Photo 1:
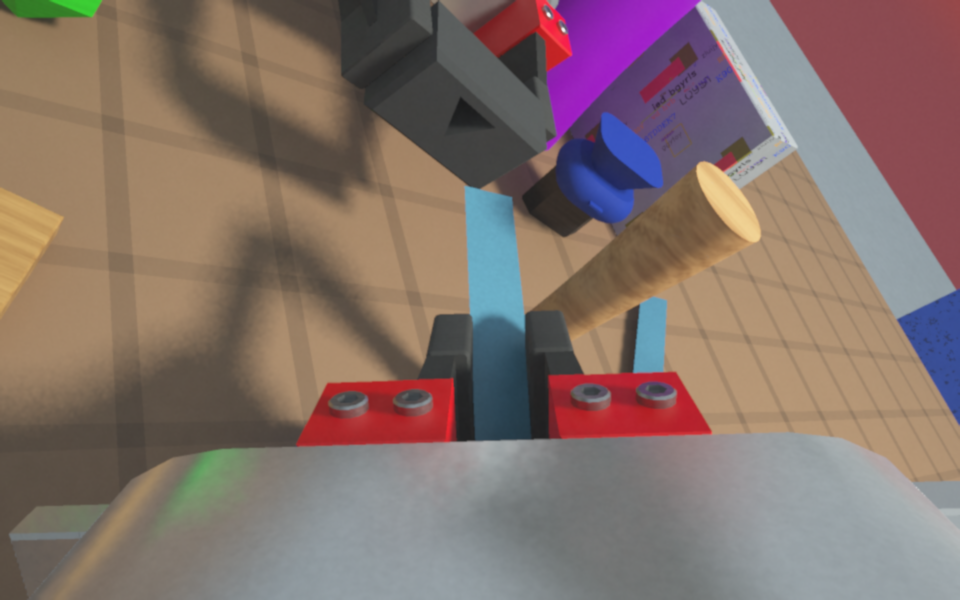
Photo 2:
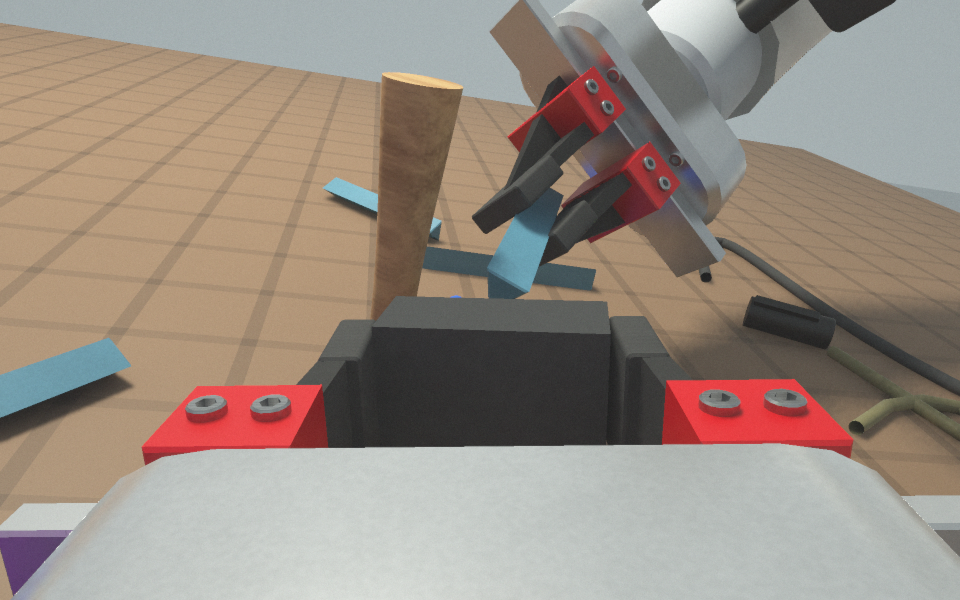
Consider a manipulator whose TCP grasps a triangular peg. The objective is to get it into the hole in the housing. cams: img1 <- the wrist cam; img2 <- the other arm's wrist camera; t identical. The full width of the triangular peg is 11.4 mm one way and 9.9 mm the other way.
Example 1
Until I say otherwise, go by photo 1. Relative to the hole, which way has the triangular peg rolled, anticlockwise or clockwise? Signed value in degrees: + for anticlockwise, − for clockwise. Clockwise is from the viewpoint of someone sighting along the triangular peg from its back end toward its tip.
30
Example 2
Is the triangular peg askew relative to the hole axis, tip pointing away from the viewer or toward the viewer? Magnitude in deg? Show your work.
Tip at (483, 200)
50 mm back along its center line: (495, 381)
If it were straight, that would be at (487, 397)
The difference has a component of 14.1 px toward the viewer
At about 2.37 px/mm, that's 14.1 / 2.37 = 5.9 mm
Its back end leans asin(5.9 / 50) = 7° that way, so its tip points away from the viewer
So: away, 7 deg
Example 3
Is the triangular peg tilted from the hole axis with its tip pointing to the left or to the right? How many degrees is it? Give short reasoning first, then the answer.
Tip at (483, 200)
50 mm back along its center line: (495, 381)
If it were straight, that would be at (487, 397)
The difference has a component of 7.9 px to the right
At about 5.31 px/mm, that's 7.9 / 5.31 = 1.5 mm
Its back end leans asin(1.5 / 50) = 2° that way, so its tip points to the left
So: left, 2 deg
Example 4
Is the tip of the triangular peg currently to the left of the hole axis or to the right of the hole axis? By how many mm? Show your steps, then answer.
Tip at (483, 200), hole at (466, 120)
Gap along the axis ≈ 24.4 mm
Pushed straight in, it lands at (482, 126)
Its miss has a component of 15.2 px to the right
Scale that way ≈ 4.02 px/mm
Offset = 15.2 / 4.02 = 3.8 mm
So: right, 3.8 mm
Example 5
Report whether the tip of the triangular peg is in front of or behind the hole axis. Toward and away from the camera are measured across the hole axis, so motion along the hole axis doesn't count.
behind
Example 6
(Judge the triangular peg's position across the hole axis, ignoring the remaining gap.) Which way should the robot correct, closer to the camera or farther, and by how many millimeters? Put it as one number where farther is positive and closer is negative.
-2.1 mm
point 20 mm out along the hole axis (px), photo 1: (466, 180)
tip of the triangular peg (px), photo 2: (501, 291)
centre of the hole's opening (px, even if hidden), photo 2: (508, 335)
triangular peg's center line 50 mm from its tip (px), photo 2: (530, 225)
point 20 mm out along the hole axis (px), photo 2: (516, 303)
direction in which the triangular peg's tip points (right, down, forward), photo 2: [-0.20, 0.40, -0.89]
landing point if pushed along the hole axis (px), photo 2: (488, 327)
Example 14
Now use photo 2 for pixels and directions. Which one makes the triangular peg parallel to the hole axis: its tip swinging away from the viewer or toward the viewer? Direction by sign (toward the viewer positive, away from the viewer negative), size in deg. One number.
7
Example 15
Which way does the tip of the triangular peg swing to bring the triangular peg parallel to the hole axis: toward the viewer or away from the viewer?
toward
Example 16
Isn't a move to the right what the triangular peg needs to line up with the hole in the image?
Yes
